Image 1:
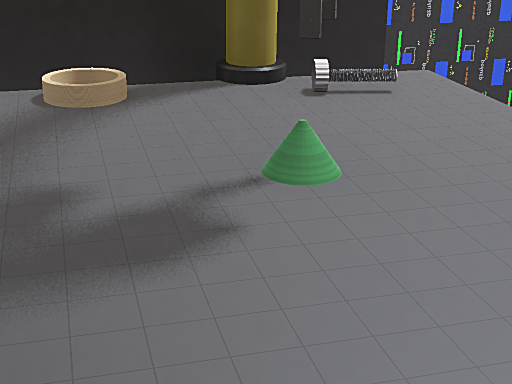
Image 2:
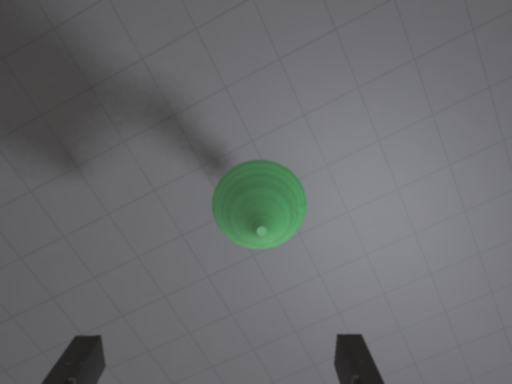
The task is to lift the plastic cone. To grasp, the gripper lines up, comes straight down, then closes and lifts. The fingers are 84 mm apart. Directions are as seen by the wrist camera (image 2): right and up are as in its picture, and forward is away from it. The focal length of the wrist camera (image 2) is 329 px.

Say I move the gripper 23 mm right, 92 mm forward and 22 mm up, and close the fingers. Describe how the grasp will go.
It slips out as the fingers close.
